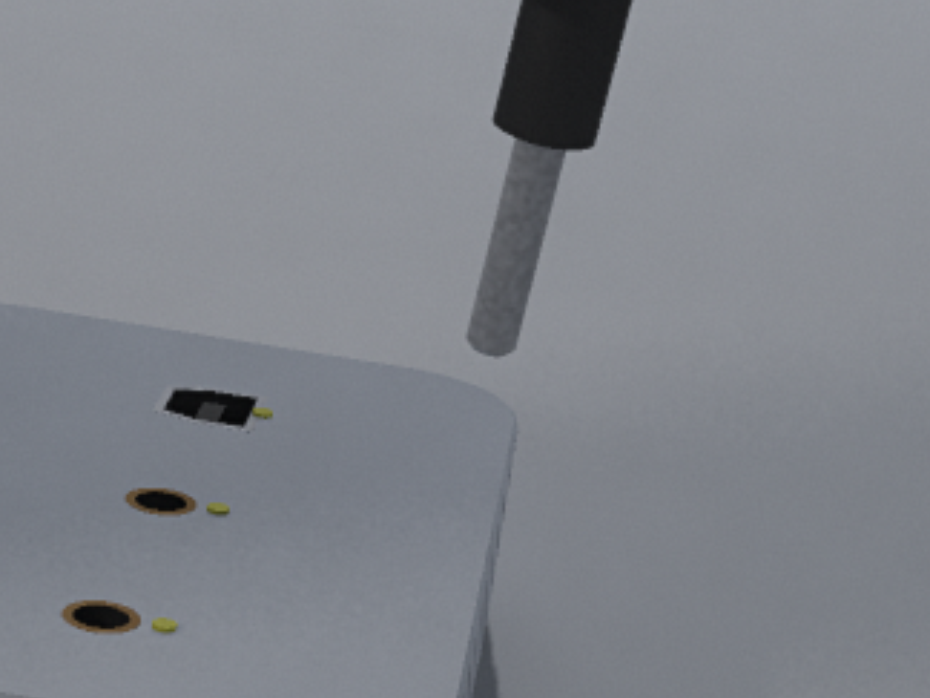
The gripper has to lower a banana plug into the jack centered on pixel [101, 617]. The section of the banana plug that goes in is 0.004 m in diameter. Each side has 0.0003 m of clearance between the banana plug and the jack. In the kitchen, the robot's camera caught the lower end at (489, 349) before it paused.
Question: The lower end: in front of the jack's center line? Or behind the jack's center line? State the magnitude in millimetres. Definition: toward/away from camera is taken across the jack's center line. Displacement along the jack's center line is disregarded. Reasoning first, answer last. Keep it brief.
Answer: Lower end at (489, 349), jack at (101, 617)
Gap along the axis ≈ 24.4 mm
Pushed straight in, it lands at (444, 633)
Its miss has a component of 27.4 px away from the viewer
Scale that way ≈ 5.01 px/mm
Offset = 27.4 / 5.01 = 5.5 mm
Answer: 5.5 mm behind

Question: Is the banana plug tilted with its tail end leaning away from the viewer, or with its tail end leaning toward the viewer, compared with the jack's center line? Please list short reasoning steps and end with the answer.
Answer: If it were straight, the banana plug would be seen about 72° from end-on
It's seen about 69° from end-on
Its tail end leans 72 - 69 = 3° toward the viewer, so its lower end points away from the viewer
Answer: Toward

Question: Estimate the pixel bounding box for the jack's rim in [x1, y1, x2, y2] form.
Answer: [72, 605, 130, 629]

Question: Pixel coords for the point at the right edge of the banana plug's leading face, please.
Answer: (506, 352)

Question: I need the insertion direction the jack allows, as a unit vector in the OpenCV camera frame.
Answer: [-0.12, 0.90, 0.42]

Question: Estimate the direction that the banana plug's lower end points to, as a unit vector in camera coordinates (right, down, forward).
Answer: [-0.20, 0.86, 0.48]
